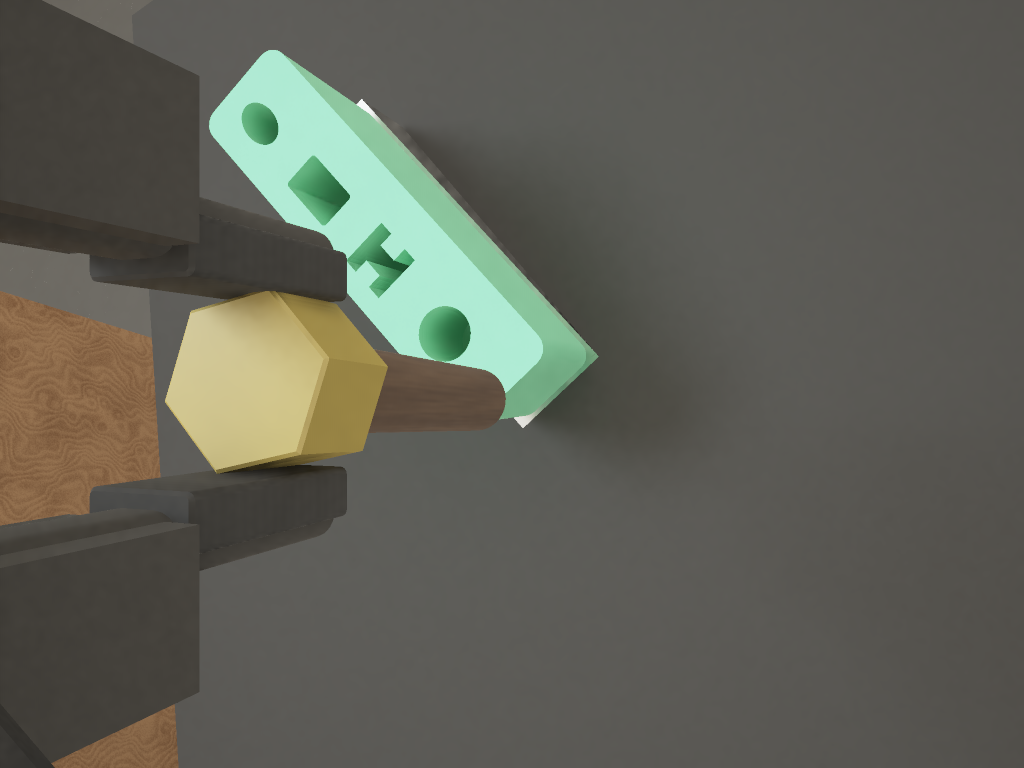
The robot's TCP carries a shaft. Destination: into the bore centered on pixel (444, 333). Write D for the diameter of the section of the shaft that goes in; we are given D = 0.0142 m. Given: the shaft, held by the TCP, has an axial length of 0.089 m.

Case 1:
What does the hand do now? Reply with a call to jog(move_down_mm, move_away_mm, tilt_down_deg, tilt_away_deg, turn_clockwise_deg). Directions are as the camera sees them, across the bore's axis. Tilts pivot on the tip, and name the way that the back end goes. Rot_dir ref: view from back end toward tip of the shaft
jog(-16.1, 23.5, 3, -1, 0)
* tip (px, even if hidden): (478, 399)
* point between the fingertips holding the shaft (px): (303, 384)
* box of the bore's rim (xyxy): [418, 306, 470, 361]
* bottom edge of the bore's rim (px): (442, 361)
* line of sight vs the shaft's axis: 20°
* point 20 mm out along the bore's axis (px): (416, 329)
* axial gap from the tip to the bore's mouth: 35.4 mm
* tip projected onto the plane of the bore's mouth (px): (521, 397)
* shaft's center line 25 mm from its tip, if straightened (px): (438, 402)
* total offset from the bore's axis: 28.5 mm
